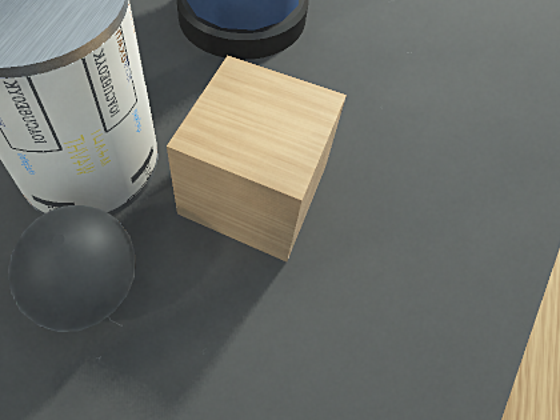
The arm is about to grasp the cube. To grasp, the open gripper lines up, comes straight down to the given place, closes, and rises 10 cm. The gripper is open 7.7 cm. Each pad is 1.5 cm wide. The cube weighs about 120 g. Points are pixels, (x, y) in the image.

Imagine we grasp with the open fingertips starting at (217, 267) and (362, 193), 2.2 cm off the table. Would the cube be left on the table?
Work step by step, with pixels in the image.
Way in: clear.
The fingers overlap it by 3.7 cm from their tips.
They meet a corner or a slope.
That's too steep for friction to hold.
Answer: Yes.
